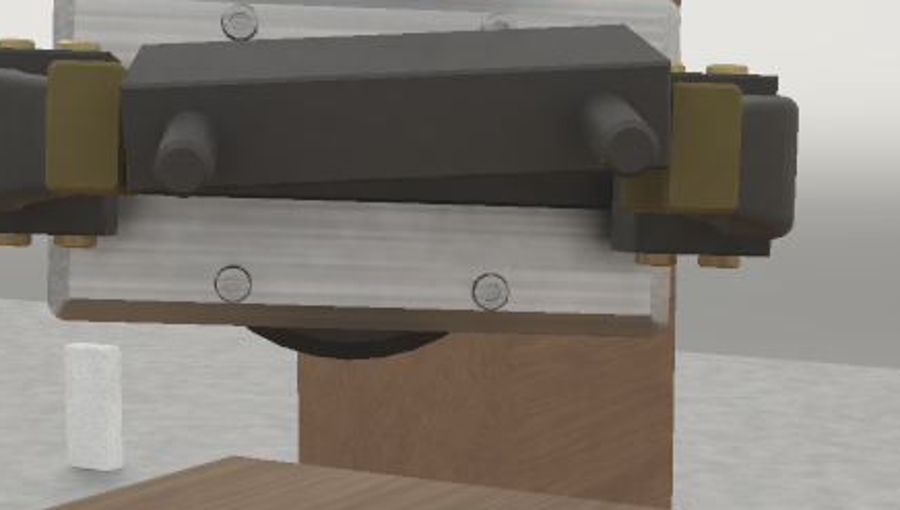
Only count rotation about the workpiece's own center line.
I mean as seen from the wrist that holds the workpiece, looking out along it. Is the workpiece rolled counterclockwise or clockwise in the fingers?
Clockwise

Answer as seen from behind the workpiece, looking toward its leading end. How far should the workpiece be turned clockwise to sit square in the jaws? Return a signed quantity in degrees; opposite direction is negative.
-4
